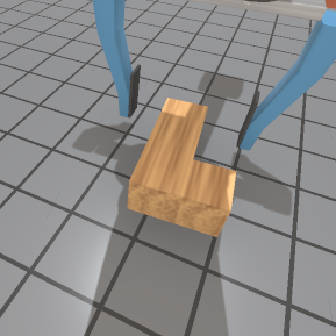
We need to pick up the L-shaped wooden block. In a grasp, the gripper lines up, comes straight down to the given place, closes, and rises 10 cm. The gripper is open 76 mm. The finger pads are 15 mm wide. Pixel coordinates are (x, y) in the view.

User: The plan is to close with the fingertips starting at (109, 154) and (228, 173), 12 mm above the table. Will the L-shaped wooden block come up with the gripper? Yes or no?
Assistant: Yes
